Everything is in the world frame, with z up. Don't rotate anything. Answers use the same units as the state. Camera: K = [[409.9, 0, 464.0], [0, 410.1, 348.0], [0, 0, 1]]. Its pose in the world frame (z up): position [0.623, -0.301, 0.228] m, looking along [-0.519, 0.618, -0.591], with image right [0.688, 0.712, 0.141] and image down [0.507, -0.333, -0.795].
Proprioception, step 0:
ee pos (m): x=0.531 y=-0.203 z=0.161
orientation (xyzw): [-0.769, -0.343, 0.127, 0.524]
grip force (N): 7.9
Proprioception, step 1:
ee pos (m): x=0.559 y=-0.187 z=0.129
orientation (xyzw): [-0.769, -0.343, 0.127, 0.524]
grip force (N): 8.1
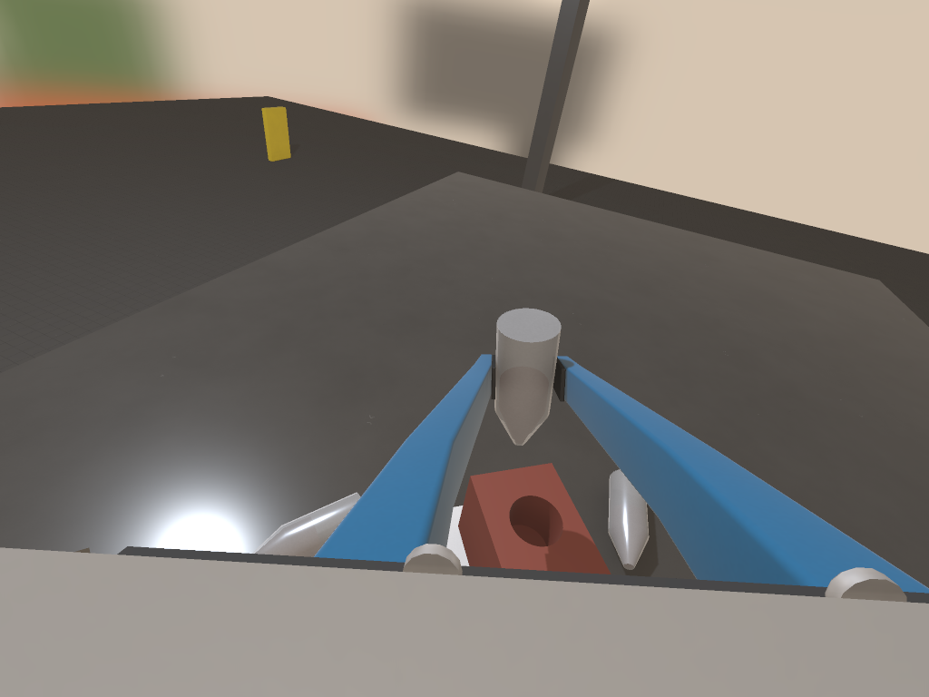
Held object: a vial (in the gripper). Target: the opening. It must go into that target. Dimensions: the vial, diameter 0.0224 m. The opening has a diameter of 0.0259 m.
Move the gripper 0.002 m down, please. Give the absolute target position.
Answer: x=0.559 y=-0.187 z=0.127
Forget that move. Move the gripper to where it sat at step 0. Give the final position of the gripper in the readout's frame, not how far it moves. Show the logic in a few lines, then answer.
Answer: Now at x=0.559 y=-0.187 z=0.129
Move by x=-0.028 y=-0.016 z=0.032
x: 0.559 - 0.028 = 0.531
y: -0.187 - 0.016 = -0.203
z: 0.129 + 0.032 = 0.161
So: x=0.531 y=-0.203 z=0.161
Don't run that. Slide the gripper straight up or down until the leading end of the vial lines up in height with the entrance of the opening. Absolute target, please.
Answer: x=0.559 y=-0.187 z=0.089
